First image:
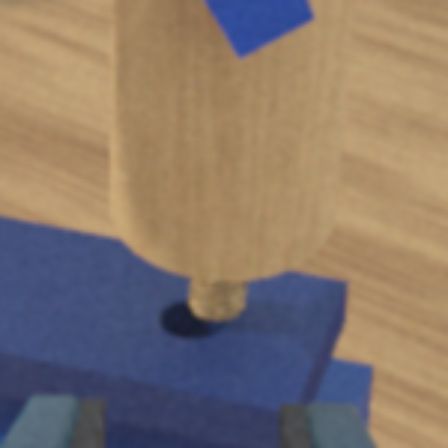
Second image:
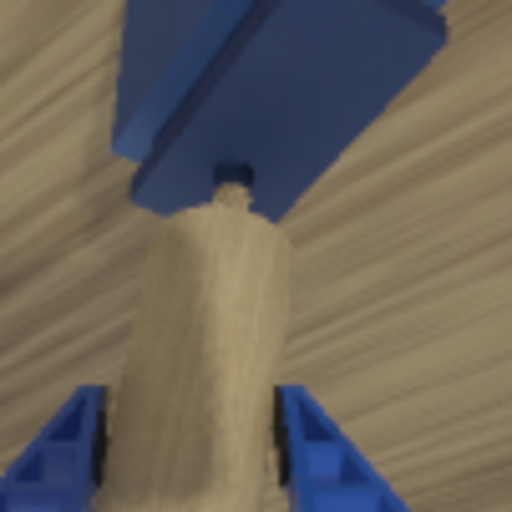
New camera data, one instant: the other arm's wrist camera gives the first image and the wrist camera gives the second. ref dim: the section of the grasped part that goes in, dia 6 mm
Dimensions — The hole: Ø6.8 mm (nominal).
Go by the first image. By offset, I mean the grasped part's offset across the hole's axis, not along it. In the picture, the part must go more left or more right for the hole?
More left

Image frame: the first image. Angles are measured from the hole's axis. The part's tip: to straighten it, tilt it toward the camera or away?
Toward, by 6°.
